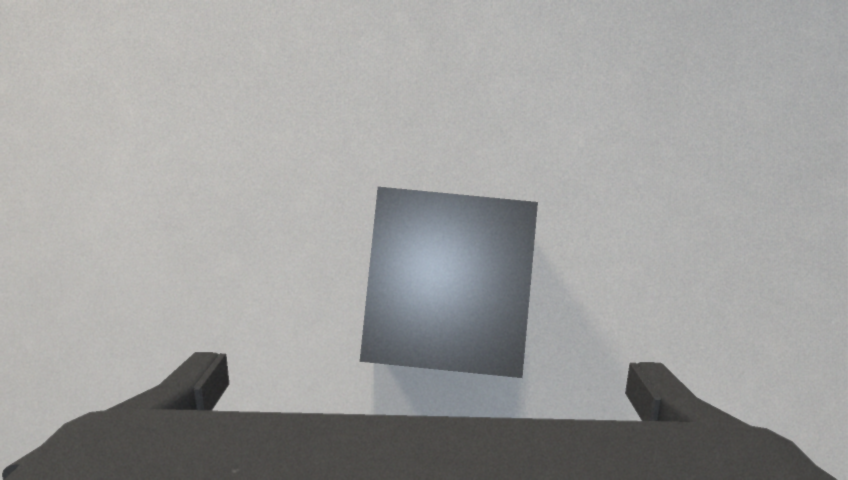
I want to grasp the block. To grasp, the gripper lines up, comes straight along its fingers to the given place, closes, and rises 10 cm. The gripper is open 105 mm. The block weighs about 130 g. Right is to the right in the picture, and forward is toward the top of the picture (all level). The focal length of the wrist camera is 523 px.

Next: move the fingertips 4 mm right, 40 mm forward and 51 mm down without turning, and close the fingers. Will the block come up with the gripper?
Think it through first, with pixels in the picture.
Open fingertips: [294, 231] and [582, 237]
Their height above the table: 32 mm
Way in: clear.
The fingers overlap it by 15 mm from their tips.
Width at the pads: 55 mm
Once gripped, the pads press on it head-on.
Weight: about 130 g
Center of mass: [447, 279]
The pads can hold that.
Answer: Yes.
